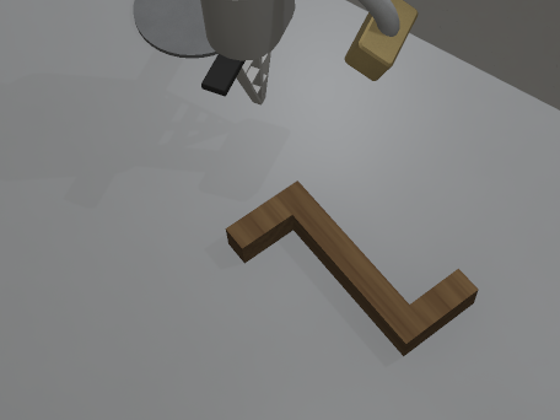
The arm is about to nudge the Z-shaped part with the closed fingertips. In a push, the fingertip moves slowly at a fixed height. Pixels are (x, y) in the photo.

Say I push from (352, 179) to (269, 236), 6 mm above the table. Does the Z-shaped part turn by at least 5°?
Yes
